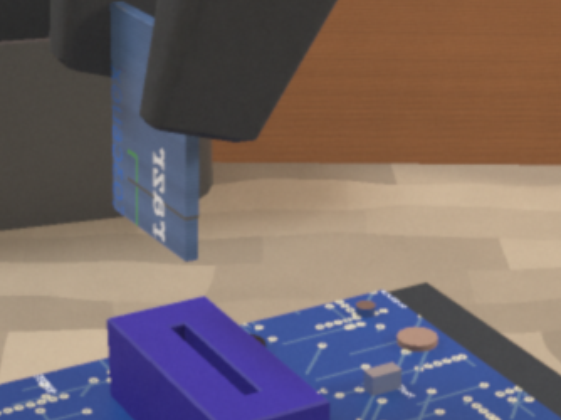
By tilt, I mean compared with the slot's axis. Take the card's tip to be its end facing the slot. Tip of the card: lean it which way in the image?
Right
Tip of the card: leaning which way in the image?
Left
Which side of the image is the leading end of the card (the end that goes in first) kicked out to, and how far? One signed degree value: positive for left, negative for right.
1.6°
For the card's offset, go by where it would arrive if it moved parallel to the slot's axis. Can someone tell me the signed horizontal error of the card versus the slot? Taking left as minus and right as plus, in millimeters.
-8.1 mm
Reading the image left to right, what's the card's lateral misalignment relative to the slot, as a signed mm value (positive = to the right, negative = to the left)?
-8.1 mm
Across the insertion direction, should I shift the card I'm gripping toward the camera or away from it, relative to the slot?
I should shift it toward the camera.
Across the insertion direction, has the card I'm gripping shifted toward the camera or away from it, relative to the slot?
It has shifted away from the camera.
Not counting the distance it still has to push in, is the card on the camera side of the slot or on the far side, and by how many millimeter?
On the far side, 10.6 mm.
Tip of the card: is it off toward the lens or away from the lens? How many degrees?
Toward the lens, 2.7°
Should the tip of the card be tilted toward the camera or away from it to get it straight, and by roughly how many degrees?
Away from the camera, 2.7°
